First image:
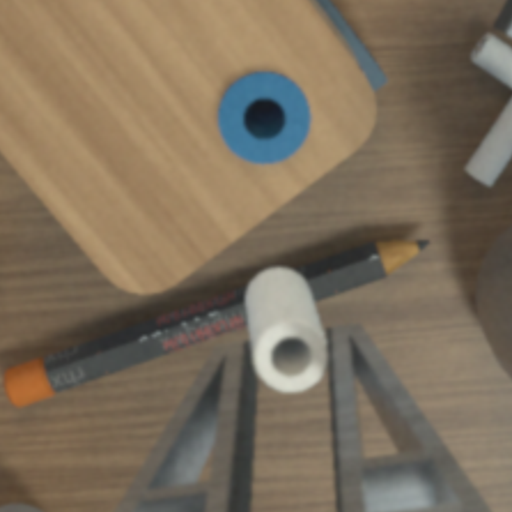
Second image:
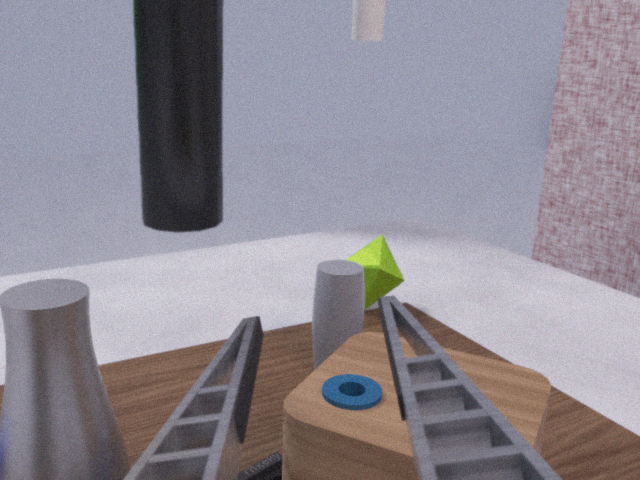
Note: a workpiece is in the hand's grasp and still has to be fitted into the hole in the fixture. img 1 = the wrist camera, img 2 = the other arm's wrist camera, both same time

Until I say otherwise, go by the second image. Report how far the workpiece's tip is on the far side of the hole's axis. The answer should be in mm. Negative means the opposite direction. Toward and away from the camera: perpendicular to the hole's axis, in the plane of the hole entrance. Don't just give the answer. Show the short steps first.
Tip at (367, 39), hole at (352, 388)
Gap along the axis ≈ 90.2 mm
Pushed straight in, it lands at (347, 385)
Its miss has a component of 3.0 px further from the camera
Scale that way ≈ 1.88 px/mm
Offset = 3.0 / 1.88 = 1.6 mm
Final answer: 1.6
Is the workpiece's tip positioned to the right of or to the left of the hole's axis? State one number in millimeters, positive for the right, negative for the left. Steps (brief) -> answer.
Tip at (367, 39), hole at (352, 388)
Gap along the axis ≈ 90.2 mm
Pushed straight in, it lands at (347, 385)
Its miss has a component of 4.5 px to the left
Scale that way ≈ 3.69 px/mm
Offset = 4.5 / 3.69 = 1.2 mm
Final answer: -1.2
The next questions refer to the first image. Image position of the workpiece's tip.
(278, 299)
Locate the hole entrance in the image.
(264, 118)
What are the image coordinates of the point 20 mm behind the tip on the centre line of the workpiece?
(291, 355)
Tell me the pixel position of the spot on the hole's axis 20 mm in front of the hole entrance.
(266, 143)
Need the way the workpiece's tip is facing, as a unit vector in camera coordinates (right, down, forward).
[-0.07, -0.18, 0.98]
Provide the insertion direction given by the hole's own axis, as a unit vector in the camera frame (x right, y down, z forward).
[-0.03, -0.25, 0.97]
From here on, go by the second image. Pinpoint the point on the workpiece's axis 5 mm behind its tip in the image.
(368, 16)
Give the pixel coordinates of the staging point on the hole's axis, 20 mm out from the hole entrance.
(356, 321)
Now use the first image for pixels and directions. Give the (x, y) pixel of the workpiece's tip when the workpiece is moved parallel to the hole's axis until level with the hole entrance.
(265, 130)
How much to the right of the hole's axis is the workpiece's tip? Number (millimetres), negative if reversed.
0.2
